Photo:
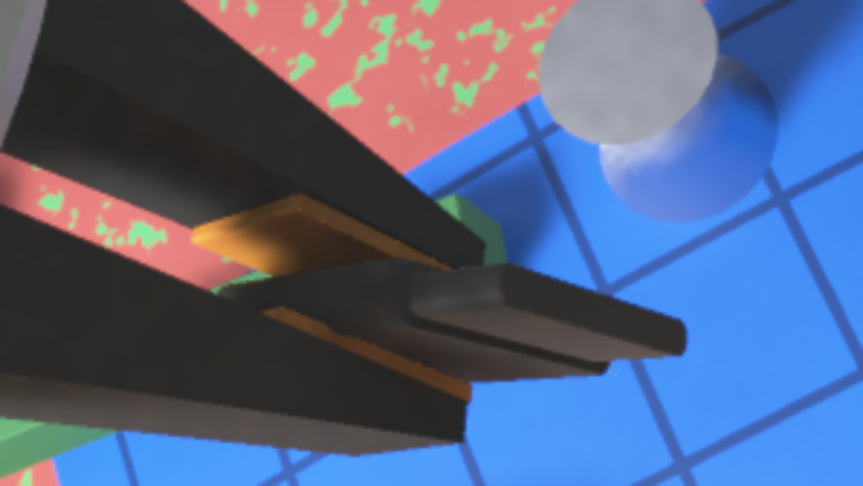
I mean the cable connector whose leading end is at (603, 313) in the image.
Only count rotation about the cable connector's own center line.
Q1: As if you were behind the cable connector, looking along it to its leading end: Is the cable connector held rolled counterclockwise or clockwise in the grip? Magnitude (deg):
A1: 9° clockwise
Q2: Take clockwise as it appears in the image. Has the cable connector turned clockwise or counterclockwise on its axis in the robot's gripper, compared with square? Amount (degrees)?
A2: 9° counterclockwise
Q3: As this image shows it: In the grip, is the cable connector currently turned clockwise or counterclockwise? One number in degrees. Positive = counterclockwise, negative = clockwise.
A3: 9
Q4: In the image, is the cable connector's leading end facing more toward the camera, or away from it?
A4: Toward
